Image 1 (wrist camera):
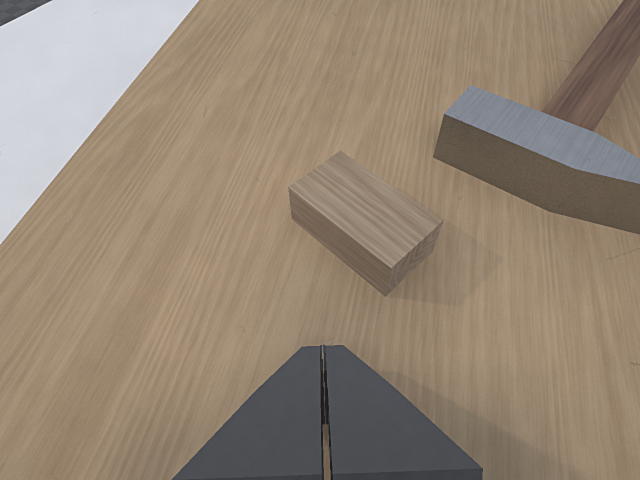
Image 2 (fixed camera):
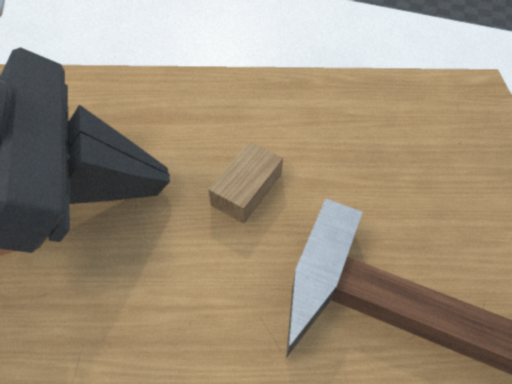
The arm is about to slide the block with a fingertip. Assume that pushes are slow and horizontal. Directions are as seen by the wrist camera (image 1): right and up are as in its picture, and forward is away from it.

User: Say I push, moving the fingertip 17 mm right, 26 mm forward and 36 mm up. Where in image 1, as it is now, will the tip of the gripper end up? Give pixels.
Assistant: (371, 244)

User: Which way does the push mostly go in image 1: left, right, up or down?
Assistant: up

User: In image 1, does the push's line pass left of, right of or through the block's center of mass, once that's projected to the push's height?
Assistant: Right of it

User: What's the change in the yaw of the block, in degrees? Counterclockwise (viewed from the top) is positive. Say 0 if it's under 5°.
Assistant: 28

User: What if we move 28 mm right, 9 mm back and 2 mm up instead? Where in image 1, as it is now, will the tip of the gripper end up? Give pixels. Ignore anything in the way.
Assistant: (425, 371)

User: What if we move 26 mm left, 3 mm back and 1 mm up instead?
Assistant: (233, 368)

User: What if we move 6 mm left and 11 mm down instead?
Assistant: (303, 406)

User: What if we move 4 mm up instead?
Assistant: (323, 354)

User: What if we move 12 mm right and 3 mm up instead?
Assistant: (365, 357)
